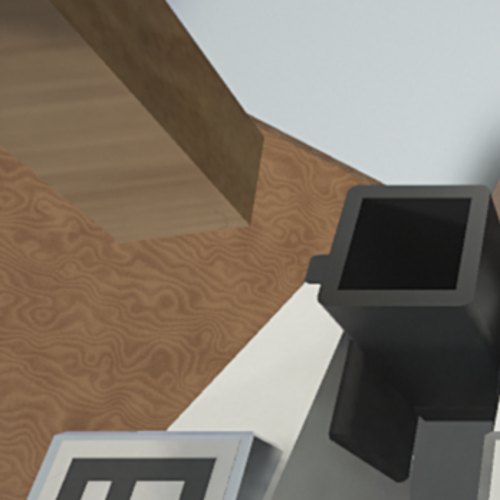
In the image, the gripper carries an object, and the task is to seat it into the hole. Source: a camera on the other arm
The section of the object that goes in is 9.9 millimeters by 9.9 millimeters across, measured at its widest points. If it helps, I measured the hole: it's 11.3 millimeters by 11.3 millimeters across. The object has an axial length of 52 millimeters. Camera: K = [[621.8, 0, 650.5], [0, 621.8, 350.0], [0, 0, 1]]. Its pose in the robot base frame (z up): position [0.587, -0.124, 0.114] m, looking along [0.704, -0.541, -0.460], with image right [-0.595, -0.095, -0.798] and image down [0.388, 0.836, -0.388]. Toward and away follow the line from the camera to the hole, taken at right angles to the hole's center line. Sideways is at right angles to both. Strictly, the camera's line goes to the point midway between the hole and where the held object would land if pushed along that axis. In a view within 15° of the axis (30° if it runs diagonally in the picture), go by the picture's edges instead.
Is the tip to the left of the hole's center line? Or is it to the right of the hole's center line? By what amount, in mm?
11.8 mm left

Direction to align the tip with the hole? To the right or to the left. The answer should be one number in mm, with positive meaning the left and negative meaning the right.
-11.8

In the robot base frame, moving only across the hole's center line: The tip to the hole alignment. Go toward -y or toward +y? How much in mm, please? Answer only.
3.4 mm -y

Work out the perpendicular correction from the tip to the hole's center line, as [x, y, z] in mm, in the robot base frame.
[-8.2, -3.4, -10.7]

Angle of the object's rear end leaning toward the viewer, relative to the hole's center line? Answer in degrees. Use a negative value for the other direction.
0

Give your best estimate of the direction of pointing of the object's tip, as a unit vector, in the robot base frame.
[0.80, -0.09, -0.59]

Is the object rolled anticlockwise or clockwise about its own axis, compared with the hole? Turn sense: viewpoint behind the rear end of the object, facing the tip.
Anticlockwise

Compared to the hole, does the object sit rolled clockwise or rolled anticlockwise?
Anticlockwise

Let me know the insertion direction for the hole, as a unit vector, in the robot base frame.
[0.80, -0.09, -0.59]
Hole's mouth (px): (407, 241)
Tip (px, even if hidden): (200, 192)
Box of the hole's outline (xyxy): [337, 197, 472, 289]
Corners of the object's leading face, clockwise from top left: (155, 160), (260, 147), (247, 226), (134, 240)
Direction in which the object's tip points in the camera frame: [0.00, 0.46, 0.89]
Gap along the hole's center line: 9.5 mm
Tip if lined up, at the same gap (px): (369, 173)
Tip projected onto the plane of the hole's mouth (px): (262, 259)
